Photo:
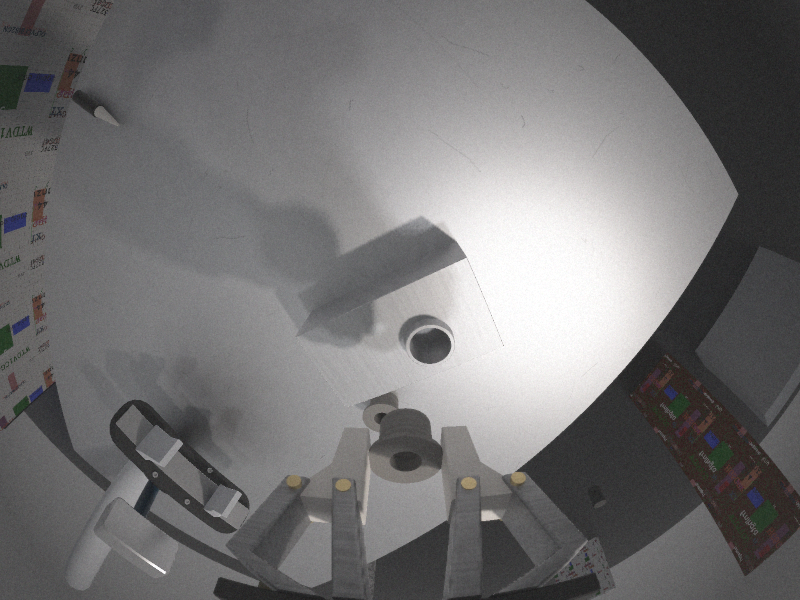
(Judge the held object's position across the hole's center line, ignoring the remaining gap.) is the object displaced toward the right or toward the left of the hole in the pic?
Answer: toward the left
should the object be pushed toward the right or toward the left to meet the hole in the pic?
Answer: toward the right
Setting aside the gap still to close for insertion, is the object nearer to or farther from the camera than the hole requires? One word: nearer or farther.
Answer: farther
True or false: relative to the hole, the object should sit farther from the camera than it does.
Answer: False
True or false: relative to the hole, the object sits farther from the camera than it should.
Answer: True
